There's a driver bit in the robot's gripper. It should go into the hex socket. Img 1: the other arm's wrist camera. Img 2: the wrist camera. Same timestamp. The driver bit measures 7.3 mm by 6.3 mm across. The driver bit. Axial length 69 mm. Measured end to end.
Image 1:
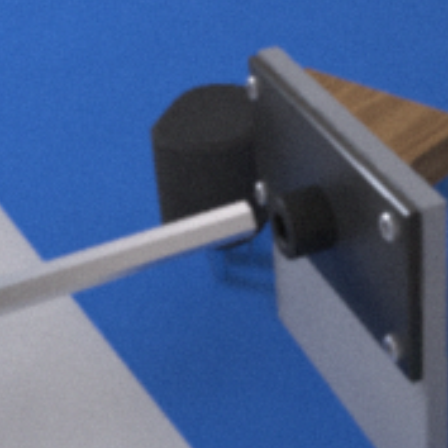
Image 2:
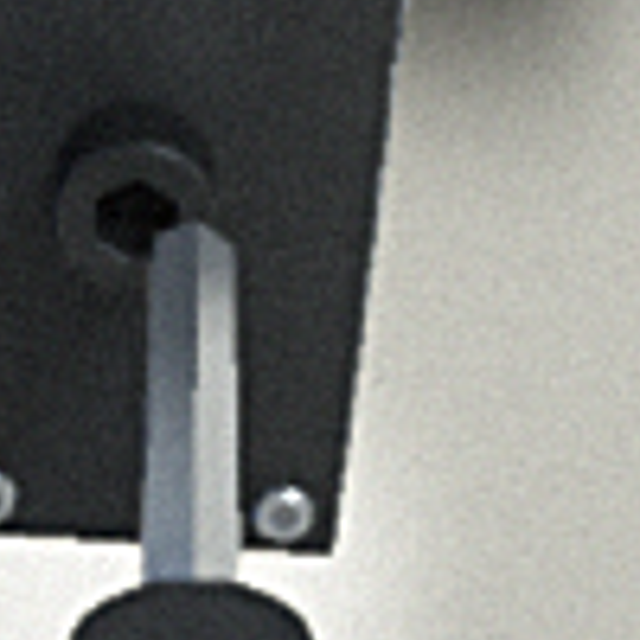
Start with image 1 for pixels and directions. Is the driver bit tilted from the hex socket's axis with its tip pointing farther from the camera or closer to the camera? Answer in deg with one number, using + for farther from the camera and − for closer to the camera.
+1
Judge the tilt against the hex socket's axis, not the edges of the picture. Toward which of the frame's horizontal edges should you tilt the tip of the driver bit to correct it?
Toward the bottom edge
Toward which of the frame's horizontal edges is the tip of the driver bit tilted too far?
Toward the top edge
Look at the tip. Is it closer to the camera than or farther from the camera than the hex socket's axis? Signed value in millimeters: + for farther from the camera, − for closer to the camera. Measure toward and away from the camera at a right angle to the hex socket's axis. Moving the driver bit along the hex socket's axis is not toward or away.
-2.5
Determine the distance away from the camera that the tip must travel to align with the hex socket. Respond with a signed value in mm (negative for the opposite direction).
+2.5
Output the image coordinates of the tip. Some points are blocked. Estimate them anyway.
(250, 217)
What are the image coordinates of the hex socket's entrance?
(280, 228)
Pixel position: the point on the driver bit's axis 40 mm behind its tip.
(59, 277)
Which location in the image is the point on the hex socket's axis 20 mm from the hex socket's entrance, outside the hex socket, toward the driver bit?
(189, 255)
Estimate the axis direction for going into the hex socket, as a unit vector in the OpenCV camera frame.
[0.88, -0.22, 0.42]
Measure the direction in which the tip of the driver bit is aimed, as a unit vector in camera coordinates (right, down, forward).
[0.87, -0.25, 0.43]
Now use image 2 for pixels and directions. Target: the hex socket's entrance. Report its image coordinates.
(135, 221)
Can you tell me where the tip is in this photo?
(191, 257)
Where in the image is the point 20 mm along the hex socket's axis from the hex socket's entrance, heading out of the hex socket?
(134, 331)
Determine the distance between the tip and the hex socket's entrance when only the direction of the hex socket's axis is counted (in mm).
6.4 mm
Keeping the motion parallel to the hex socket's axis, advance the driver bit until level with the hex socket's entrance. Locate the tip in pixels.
(190, 224)
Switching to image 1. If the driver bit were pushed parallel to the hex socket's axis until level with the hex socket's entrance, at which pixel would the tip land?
(278, 209)
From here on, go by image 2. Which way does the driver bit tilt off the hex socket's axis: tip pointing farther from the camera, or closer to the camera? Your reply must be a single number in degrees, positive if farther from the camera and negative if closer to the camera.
-1
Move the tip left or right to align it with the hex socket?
Left
